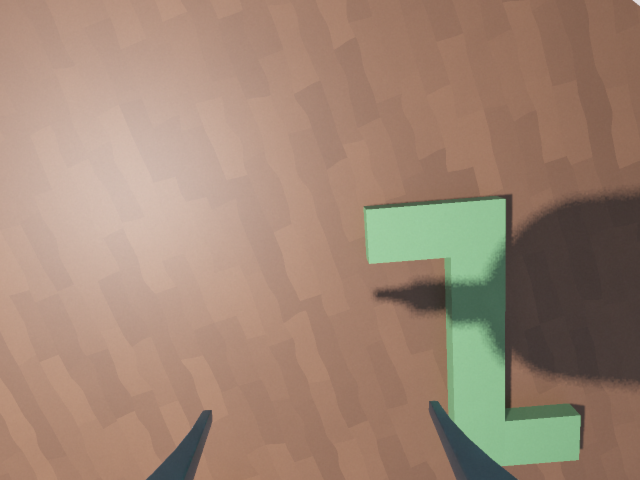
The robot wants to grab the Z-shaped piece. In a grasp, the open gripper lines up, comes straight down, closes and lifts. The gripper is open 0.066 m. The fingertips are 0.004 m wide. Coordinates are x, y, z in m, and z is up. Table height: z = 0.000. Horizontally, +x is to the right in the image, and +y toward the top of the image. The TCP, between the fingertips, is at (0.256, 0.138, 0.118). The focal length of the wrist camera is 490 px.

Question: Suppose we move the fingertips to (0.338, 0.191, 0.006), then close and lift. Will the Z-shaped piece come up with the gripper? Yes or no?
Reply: No

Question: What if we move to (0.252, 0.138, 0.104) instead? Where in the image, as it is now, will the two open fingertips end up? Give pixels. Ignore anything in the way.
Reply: (208, 392) and (407, 384)

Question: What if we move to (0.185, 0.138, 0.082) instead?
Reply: (40, 363) and (217, 356)

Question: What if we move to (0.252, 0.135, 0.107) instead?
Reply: (208, 404) and (410, 395)

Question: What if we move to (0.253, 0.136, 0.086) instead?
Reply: (222, 371) and (401, 363)
